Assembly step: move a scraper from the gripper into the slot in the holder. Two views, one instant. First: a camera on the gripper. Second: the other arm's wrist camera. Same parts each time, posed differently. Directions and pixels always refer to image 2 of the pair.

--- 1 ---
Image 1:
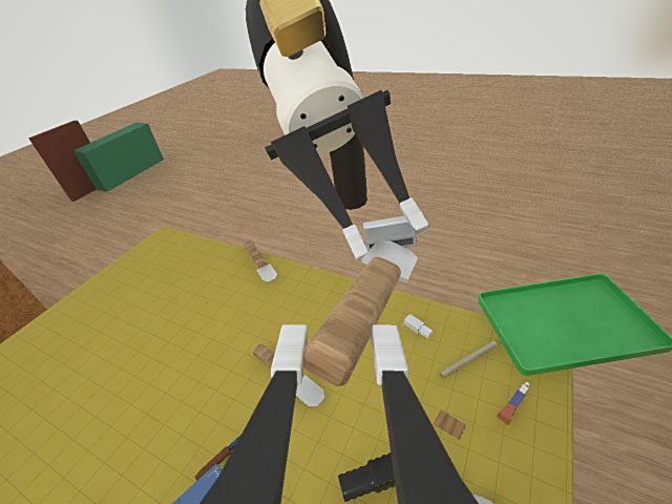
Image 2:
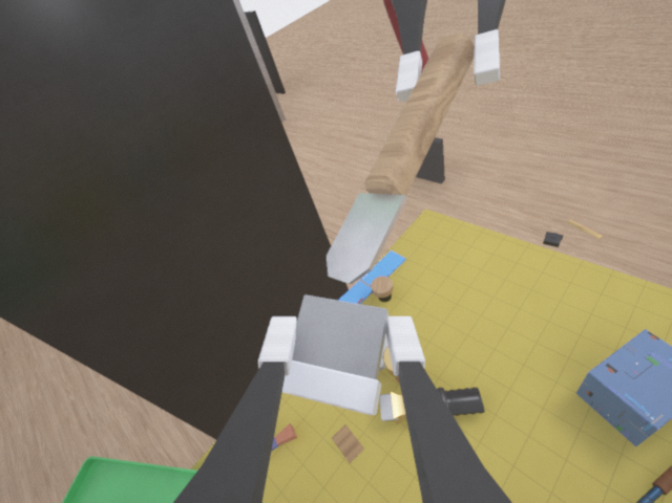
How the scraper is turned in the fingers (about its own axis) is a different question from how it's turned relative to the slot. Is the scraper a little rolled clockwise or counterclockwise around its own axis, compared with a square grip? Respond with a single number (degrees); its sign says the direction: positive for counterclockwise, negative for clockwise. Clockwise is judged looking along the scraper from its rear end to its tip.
-19
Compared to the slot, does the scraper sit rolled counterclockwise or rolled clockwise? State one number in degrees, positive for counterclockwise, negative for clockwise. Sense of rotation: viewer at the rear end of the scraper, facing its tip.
-30
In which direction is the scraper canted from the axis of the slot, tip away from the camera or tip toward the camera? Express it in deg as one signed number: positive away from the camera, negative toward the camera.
10
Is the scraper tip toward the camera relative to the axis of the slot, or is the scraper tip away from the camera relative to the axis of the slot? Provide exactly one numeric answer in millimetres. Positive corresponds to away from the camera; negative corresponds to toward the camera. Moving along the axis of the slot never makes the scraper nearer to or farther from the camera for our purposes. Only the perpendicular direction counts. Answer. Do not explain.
-0.2
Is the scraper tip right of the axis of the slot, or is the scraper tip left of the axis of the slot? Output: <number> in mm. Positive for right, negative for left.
-5.2
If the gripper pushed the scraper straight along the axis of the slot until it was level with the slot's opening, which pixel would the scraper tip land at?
[333, 301]
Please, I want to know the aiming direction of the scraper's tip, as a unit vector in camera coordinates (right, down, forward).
[-0.45, 0.87, -0.18]

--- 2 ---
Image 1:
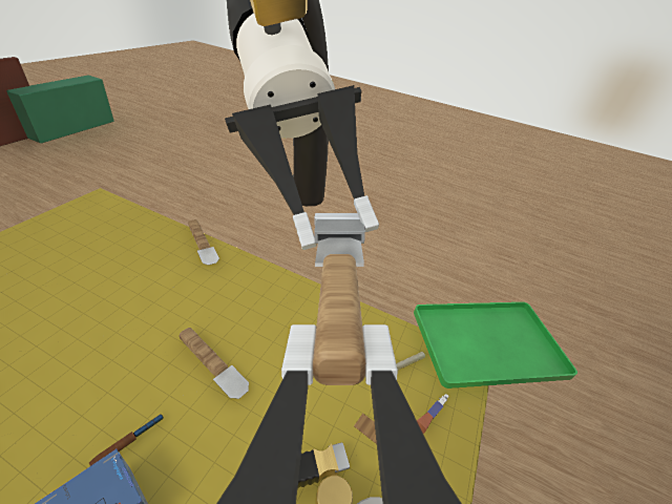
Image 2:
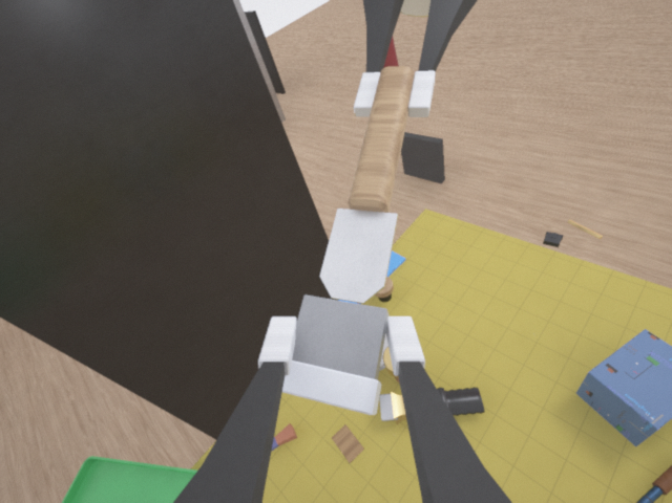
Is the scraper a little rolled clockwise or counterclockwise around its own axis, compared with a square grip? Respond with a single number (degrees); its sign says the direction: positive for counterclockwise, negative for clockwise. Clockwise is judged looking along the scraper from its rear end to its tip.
0
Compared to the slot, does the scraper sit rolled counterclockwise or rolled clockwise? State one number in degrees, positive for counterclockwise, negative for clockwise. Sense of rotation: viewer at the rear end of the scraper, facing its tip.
0
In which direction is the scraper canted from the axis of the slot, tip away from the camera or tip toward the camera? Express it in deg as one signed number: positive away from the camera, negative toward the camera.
0
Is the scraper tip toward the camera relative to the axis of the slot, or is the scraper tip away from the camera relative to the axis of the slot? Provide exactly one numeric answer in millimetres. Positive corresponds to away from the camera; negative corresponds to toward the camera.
0.0
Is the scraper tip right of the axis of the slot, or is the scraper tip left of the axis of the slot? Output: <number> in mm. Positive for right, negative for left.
0.0
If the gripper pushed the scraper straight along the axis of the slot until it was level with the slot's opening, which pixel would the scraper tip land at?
[346, 304]
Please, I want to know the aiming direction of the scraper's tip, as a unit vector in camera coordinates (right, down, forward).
[-0.23, 0.90, -0.36]

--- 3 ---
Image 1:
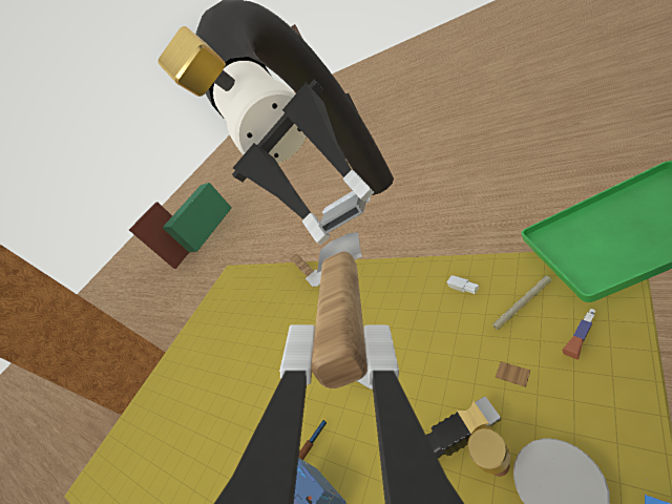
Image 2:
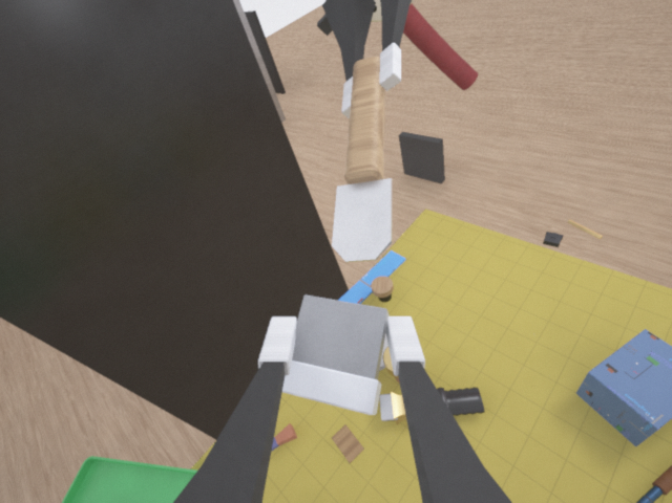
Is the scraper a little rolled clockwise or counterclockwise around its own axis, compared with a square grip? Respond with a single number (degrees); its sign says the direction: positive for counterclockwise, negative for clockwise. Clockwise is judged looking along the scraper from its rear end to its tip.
27
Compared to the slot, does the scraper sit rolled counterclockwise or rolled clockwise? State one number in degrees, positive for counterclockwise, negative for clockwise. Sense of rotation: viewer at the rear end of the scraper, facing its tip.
-7
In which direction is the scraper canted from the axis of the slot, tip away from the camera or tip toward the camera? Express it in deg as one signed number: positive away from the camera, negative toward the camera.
-4
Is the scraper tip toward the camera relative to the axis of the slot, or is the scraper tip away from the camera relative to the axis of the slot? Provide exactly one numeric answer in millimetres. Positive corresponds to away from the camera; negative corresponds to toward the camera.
5.2
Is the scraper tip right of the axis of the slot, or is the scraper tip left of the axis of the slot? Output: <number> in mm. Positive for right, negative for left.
1.7
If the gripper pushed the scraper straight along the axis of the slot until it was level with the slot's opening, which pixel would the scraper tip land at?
[350, 308]
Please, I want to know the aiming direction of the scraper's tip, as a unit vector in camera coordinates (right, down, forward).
[-0.07, 0.90, -0.43]

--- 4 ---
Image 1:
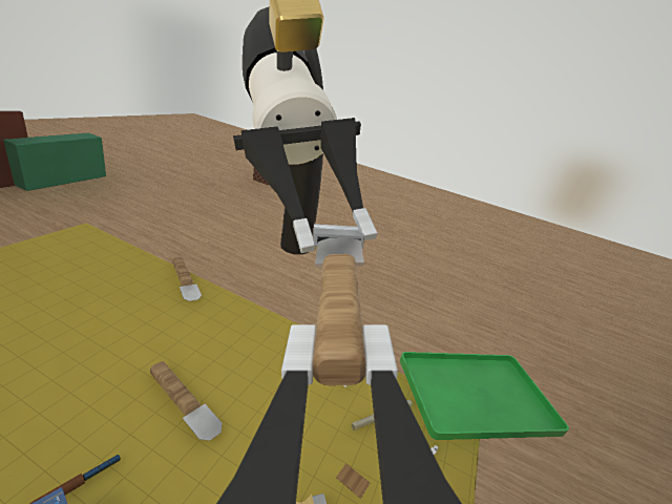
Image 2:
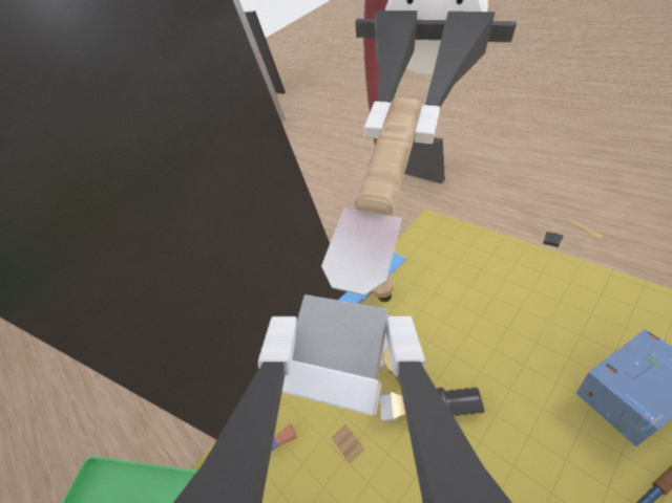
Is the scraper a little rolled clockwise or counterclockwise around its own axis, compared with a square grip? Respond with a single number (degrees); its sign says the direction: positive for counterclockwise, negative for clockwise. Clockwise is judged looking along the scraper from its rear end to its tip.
2
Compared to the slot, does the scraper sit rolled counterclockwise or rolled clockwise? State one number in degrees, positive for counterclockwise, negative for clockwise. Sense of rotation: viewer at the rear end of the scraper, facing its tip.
6
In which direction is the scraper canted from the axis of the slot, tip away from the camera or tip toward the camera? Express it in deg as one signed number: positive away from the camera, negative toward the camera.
-11
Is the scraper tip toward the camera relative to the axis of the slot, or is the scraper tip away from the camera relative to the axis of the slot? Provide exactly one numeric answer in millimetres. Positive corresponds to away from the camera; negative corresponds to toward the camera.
-2.5
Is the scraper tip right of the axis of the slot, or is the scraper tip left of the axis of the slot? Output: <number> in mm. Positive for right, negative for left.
-0.6
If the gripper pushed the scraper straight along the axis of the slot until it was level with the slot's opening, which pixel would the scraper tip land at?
[345, 302]
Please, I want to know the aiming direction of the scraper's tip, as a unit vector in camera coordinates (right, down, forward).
[-0.29, 0.80, -0.53]

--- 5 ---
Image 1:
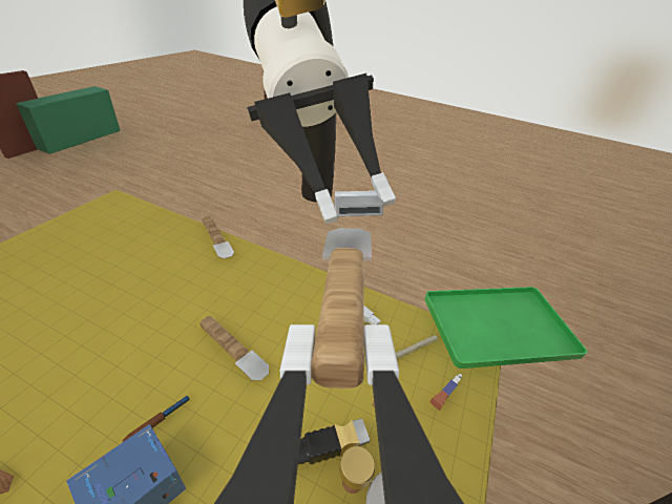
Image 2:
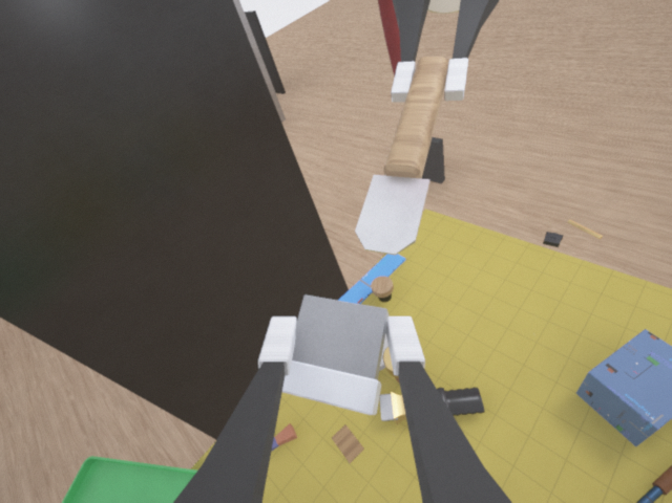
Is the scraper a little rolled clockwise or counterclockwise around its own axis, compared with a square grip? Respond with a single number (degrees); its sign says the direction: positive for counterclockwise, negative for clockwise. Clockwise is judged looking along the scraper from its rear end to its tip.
0
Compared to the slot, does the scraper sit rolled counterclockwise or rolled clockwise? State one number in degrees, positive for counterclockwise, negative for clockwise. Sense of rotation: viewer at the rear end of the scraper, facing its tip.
-2
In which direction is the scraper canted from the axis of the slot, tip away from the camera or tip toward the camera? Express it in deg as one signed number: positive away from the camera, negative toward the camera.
-4
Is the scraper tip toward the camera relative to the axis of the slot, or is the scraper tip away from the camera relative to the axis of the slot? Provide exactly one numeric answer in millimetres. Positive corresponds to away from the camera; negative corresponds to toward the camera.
3.0
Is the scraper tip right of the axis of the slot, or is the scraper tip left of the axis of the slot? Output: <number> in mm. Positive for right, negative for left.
9.1
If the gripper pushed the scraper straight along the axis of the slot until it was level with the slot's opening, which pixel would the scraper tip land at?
[368, 311]
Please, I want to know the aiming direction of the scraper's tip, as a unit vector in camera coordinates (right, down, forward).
[-0.30, 0.86, -0.41]
